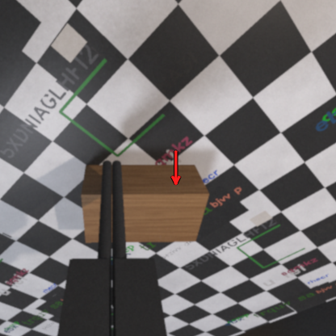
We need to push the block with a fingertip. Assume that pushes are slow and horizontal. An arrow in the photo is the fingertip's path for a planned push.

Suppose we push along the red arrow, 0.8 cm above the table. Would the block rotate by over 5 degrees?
Yes
